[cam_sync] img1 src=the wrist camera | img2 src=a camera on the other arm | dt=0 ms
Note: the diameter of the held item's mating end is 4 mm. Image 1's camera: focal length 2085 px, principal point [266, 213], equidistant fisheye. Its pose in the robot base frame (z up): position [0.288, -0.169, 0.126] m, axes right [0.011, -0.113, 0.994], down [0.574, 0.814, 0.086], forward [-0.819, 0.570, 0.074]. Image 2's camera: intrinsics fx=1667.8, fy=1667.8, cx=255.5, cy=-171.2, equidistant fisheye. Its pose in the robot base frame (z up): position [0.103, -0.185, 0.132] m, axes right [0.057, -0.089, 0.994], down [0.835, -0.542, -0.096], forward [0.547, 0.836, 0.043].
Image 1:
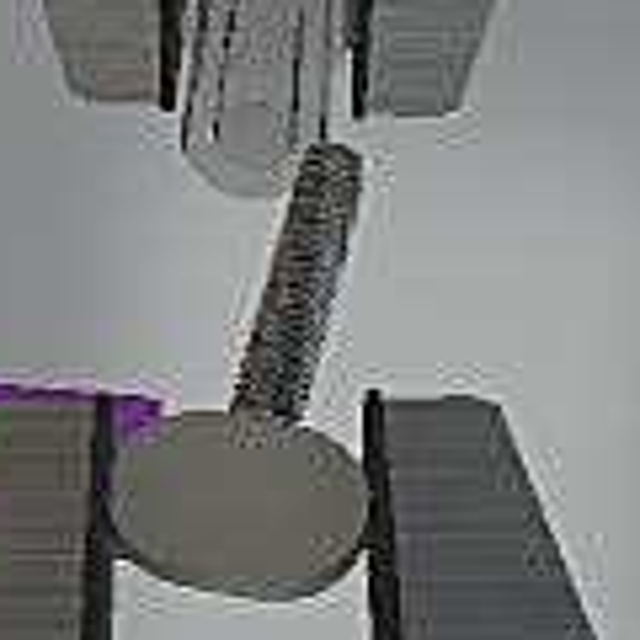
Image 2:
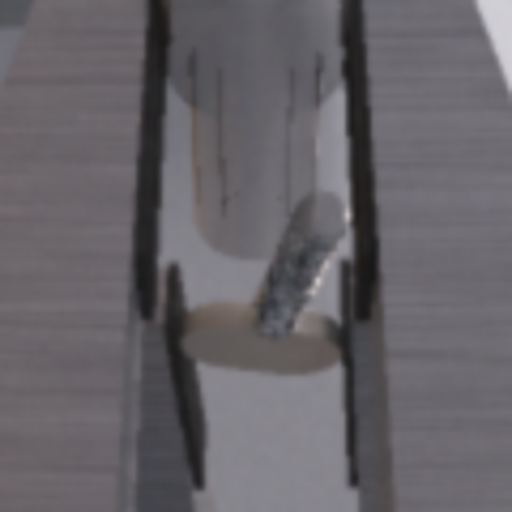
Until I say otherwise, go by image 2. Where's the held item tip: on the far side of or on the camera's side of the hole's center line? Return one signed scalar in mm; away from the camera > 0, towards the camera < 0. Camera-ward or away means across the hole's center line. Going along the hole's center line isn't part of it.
1.1
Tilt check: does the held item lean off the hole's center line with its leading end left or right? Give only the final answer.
Right
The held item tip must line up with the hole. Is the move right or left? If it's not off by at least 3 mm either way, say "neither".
Left
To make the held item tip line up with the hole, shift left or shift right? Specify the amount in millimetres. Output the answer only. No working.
4.7 mm left
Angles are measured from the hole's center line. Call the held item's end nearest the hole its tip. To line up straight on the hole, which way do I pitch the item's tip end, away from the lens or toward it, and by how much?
Away from the lens, 16.7°
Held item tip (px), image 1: [336, 163]
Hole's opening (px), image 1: [254, 138]
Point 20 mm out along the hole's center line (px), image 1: [234, 356]
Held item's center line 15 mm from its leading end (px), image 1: [276, 375]
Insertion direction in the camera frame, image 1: [0.05, -0.57, 0.82]
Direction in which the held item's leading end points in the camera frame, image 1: [0.23, -0.76, 0.60]
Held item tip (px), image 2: [323, 213]
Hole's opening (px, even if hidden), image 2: [255, 216]
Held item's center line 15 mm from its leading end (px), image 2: [281, 298]
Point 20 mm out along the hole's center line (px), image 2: [255, 391]
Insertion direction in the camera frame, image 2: [0.00, -0.84, -0.54]
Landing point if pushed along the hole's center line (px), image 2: [323, 206]
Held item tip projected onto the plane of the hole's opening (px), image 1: [336, 156]
